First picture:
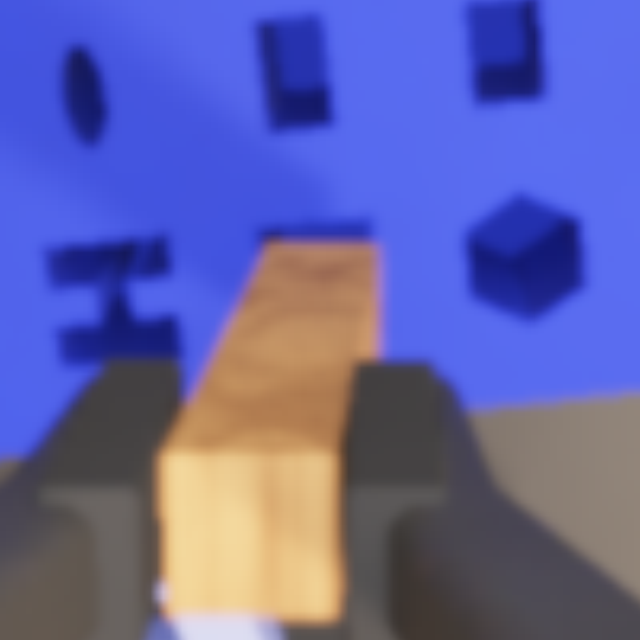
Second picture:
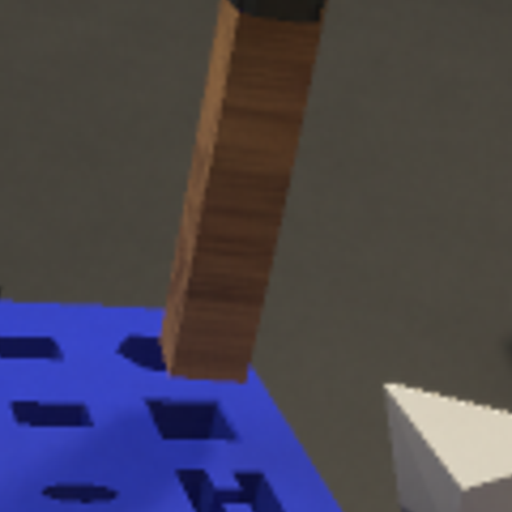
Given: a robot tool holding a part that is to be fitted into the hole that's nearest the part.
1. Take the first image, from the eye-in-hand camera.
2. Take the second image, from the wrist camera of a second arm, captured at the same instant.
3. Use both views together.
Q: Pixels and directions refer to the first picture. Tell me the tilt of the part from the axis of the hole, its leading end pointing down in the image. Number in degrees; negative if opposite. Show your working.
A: Leading end at (325, 300)
50 mm back along its center line: (290, 410)
If it were straight, that would be at (310, 414)
The difference has a component of 3.8 px up in the image
At about 9.94 px/mm, that's 3.8 / 9.94 = 0.4 mm
Its back end leans asin(0.4 / 50) = 0° that way
Final answer: 0
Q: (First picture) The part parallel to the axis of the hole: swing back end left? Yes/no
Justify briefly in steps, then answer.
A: Leading end at (325, 300)
50 mm back along its center line: (290, 410)
If it were straight, that would be at (310, 414)
The difference has a component of 20.5 px left
At about 10.33 px/mm, that's 20.5 / 10.33 = 2.0 mm
Its back end leans asin(2.0 / 50) = 2° that way, so its leading end points right
Final answer: no
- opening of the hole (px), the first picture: (319, 280)
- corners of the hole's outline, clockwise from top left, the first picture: (256, 232), (368, 220), (380, 328), (270, 340)
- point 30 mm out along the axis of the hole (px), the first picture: (310, 337)
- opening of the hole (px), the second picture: (191, 418)
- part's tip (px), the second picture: (201, 361)
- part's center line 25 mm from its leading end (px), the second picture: (227, 233)
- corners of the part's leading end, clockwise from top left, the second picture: (159, 339), (232, 346), (245, 383), (169, 377)
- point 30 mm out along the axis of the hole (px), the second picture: (222, 266)
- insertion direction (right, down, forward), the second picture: [-0.13, 0.85, 0.51]
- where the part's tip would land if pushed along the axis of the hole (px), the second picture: (190, 415)
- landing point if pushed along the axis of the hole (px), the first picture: (327, 280)
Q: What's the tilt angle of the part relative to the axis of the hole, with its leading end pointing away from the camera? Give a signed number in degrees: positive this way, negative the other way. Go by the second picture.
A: 2
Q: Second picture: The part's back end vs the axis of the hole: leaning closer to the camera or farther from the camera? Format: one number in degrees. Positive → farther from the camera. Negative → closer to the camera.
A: -2
